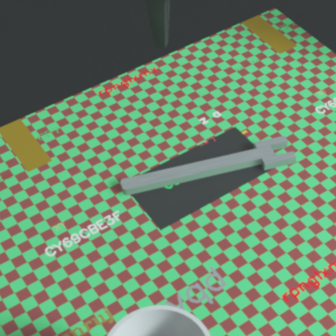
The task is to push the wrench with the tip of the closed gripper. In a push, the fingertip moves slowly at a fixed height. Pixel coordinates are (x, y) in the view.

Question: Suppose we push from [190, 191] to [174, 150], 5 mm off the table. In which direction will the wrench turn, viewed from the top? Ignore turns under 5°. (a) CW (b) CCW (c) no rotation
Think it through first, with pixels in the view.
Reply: In the view, it goes mostly up.
The center of mass is at [215, 166].
The push's line passes left of the center of mass.
Pushing up, left of the center of mass, turns it clockwise.
Answer: a
